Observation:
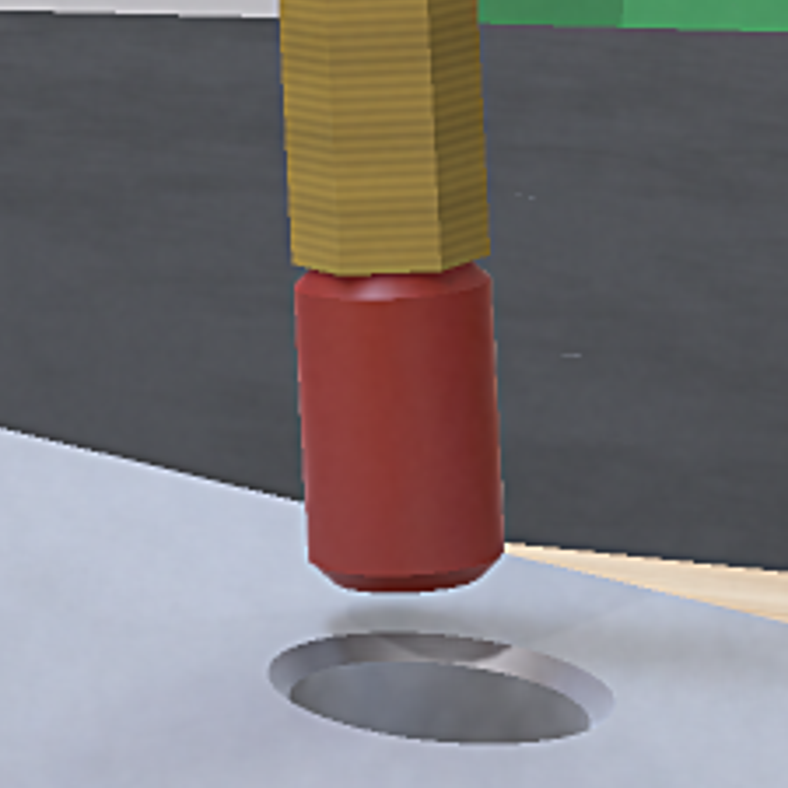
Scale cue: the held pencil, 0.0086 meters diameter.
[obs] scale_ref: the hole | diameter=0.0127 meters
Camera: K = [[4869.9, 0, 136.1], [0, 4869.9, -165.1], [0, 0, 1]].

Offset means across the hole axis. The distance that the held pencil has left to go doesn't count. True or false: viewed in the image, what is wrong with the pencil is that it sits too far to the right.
False

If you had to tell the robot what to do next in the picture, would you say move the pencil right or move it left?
I'd say move it right.

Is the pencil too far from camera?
Yes

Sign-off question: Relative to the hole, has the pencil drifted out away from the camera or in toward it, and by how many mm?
Out away from the camera, 7.1 mm

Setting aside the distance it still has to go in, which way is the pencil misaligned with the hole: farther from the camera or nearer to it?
Farther

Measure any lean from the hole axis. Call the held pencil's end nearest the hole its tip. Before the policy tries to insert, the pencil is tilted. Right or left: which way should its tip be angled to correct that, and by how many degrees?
Left, 8 degrees

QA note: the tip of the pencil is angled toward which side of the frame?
Right

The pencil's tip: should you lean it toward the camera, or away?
away
